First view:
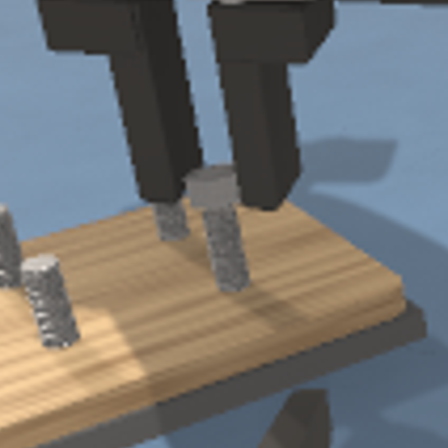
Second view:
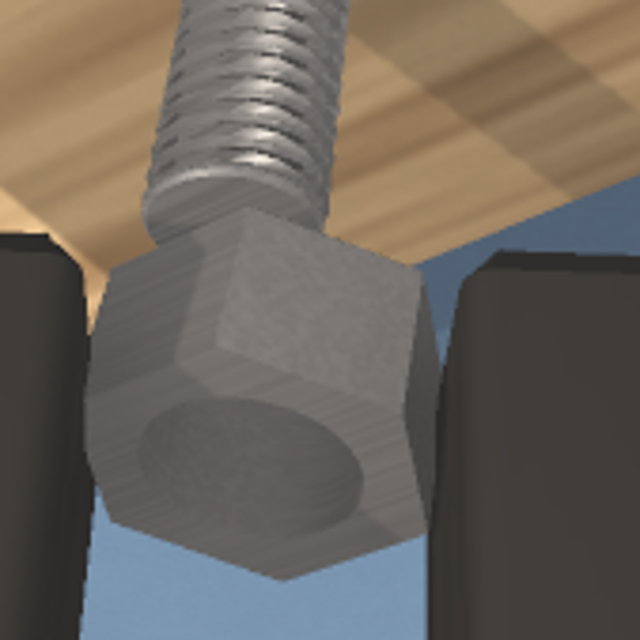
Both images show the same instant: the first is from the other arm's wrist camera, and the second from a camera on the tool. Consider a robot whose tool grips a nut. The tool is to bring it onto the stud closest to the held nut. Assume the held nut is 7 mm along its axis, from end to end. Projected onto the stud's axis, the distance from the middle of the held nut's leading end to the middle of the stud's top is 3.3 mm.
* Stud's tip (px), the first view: (218, 211)
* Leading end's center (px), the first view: (223, 200)
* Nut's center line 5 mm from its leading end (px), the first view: (218, 179)
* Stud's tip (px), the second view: (232, 227)
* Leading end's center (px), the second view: (281, 324)
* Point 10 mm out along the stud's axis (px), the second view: (198, 451)
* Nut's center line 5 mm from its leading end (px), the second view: (258, 429)
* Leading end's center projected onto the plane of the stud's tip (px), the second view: (290, 256)
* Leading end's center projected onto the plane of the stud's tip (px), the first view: (226, 214)
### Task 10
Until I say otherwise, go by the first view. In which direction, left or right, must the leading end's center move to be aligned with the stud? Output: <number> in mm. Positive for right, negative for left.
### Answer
-1.6
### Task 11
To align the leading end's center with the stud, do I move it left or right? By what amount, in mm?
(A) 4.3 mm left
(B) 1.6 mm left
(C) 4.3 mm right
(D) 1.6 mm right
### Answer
B
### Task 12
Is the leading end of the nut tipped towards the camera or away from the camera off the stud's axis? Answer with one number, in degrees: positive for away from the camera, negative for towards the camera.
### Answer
-6.9
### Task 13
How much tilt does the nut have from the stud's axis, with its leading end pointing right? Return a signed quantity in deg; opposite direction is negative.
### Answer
+1.4
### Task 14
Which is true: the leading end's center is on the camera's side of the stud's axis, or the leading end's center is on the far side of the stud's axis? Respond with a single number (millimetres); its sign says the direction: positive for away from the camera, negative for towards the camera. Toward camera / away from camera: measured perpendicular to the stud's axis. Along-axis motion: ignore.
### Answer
-2.5
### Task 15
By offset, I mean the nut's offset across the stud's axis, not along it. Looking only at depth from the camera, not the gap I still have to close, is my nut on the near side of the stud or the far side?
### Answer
It's on the near side.
